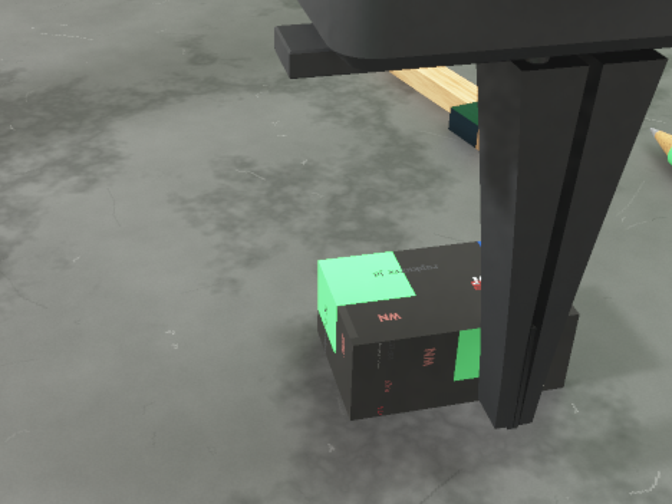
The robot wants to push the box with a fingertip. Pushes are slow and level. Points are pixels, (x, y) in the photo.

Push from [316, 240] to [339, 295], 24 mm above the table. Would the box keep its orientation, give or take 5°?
No
